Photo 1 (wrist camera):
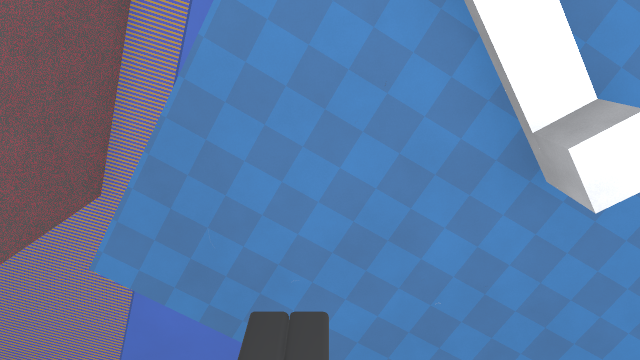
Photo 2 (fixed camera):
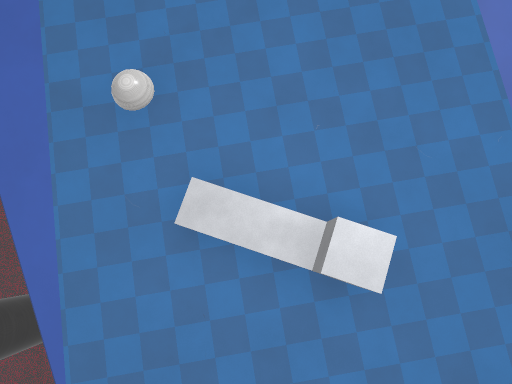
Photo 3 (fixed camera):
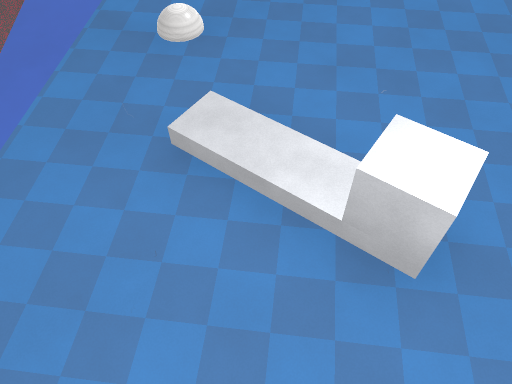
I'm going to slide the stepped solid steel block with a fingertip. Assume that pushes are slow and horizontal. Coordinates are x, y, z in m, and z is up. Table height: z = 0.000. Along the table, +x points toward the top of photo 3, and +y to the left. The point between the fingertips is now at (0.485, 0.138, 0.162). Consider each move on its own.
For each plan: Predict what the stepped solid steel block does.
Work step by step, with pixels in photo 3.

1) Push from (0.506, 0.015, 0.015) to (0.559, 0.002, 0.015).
Center of mass: (340, 178)
Path: (391, 320) to (395, 209)
Looking along the push, its line passes 0.027 m right of the center of mass.
Pushing on the right turns it counterclockwise.
Answer: It slides, and turns counterclockwise by about 25° (seen from above).

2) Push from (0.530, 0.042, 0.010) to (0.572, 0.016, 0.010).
Center of mass: (340, 178)
Path: (316, 271) to (361, 193)
Looking along the push, its line passes 0.011 m right of the center of mass.
Pushing on the right turns it counterclockwise.
Answer: It slides, and turns counterclockwise by about 25° (seen from above).

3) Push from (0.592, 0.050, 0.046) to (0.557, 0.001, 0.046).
Center of mass: (340, 178)
Path: (295, 112) to (420, 169)
Looking along the push, its line passes 0.001 m right of the center of mass.
That leaves almost no lever to turn it.
Answer: It slides along with almost no turn.
